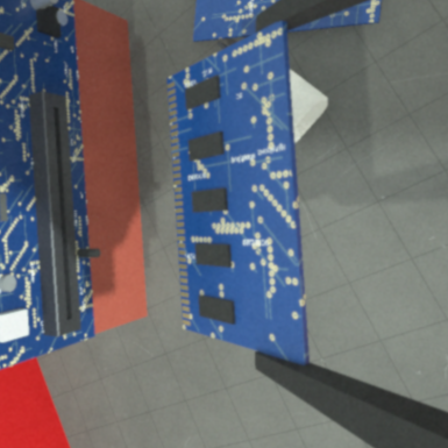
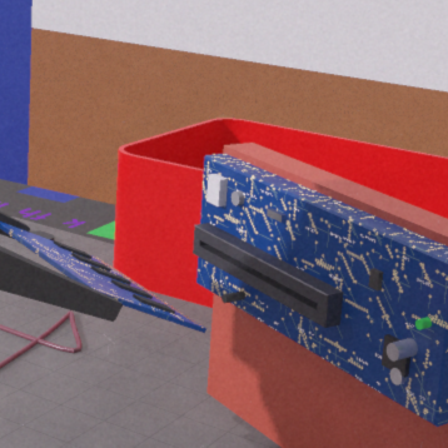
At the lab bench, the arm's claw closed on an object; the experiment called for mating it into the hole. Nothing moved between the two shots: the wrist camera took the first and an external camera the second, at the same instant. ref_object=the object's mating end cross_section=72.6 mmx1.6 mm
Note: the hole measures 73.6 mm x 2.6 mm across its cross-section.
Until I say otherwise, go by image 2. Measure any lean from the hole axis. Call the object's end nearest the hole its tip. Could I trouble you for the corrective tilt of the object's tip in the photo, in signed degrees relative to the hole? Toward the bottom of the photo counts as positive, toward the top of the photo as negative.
-24°

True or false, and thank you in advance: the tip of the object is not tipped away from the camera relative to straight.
False

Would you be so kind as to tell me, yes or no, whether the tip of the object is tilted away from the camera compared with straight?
Yes

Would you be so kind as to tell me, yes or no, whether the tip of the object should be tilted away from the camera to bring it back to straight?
No
